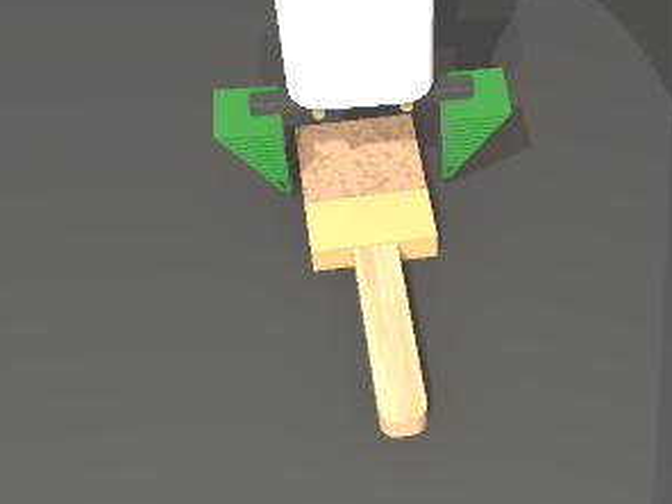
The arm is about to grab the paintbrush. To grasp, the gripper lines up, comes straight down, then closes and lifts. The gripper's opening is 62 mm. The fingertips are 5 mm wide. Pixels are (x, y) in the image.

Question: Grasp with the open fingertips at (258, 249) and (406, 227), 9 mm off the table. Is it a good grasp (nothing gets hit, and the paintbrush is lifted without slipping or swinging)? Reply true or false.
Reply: false
